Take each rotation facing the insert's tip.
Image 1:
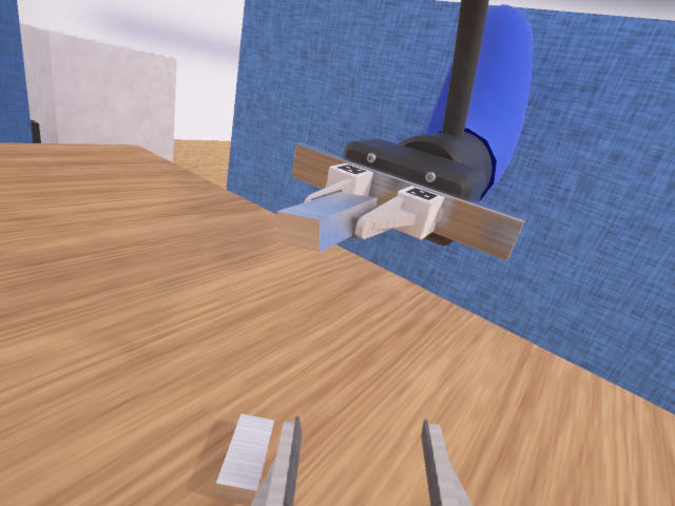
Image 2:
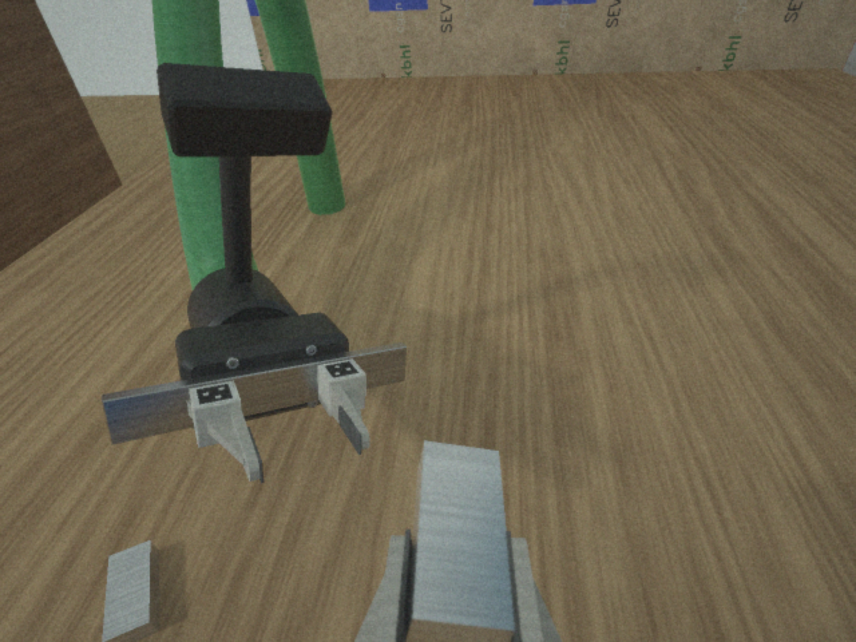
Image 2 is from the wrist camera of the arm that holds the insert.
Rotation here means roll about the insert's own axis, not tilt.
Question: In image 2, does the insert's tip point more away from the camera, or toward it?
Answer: away
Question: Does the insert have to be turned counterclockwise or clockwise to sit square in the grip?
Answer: clockwise
